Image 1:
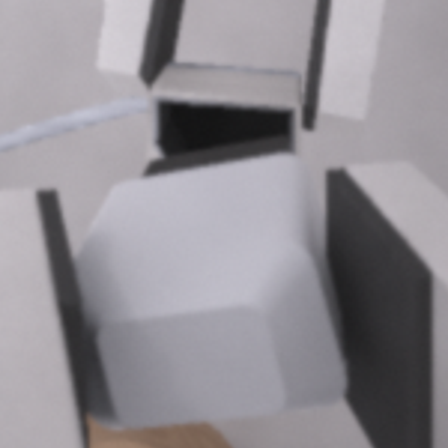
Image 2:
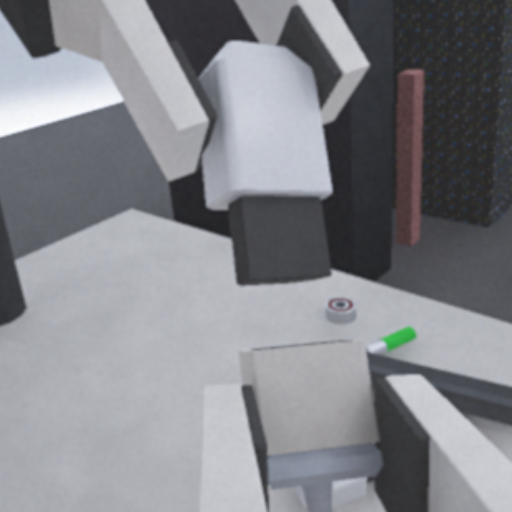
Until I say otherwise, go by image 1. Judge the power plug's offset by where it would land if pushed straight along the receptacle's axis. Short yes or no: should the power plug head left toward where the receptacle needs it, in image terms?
Yes

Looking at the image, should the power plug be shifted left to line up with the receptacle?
Yes

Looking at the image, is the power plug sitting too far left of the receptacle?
No

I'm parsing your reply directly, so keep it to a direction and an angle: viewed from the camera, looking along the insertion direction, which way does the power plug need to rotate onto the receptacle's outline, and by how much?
clockwise 16°

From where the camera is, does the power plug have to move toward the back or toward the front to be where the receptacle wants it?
front

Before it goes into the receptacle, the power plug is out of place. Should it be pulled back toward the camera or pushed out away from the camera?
Pulled back
